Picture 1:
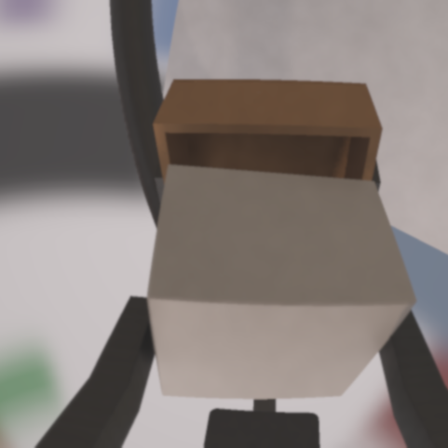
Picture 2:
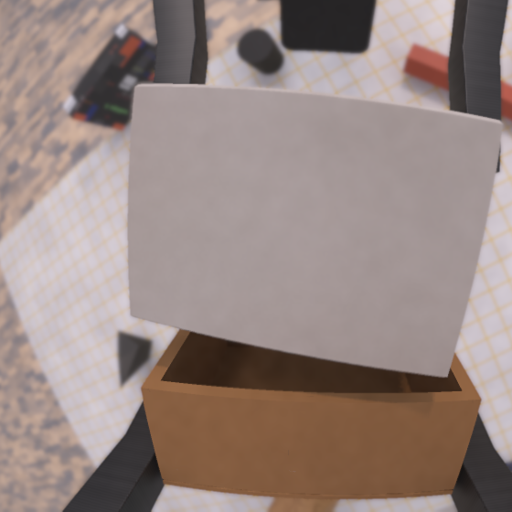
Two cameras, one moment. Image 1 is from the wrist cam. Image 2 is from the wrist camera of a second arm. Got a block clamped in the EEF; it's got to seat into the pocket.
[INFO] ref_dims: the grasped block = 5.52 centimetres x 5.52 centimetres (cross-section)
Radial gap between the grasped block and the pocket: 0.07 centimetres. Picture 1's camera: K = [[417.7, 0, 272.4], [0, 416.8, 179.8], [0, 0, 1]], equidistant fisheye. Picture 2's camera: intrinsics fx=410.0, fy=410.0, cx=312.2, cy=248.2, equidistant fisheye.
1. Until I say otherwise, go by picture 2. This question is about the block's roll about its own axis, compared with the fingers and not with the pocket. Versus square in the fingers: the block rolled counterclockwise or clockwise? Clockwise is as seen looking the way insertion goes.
Clockwise
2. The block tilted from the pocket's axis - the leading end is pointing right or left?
Left
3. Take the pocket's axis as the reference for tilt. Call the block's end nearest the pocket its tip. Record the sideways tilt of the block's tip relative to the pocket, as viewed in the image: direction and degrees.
Left, 5°
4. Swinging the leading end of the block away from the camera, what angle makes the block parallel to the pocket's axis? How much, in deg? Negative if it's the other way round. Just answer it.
0
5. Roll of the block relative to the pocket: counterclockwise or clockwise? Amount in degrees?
Clockwise, 8°
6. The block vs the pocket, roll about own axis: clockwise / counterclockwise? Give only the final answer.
Clockwise
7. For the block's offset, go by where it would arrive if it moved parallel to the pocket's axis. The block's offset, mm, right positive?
-1.7 mm
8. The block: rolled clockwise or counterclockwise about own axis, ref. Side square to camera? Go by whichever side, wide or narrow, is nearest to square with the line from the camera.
Clockwise
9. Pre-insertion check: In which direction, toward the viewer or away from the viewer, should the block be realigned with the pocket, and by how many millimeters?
Away from the viewer, 4.3 mm
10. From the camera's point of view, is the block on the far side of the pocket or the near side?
The near side
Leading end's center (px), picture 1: (260, 241)
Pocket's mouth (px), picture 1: (266, 208)
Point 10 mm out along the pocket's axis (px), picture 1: (265, 232)
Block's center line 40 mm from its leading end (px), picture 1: (269, 362)
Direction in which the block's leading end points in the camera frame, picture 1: [-0.07, -0.65, 0.76]
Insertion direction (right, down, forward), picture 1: [0.01, -0.65, 0.76]
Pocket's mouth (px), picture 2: (313, 323)
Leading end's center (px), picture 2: (307, 292)
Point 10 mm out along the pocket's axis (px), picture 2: (314, 284)
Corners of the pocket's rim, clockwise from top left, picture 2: (223, 278), (406, 285), (462, 391), (160, 380)
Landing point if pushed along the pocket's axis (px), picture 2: (306, 331)
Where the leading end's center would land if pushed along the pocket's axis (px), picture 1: (261, 218)
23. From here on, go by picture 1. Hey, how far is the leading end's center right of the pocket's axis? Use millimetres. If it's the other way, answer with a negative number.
-1.5
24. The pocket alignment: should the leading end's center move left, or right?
Right
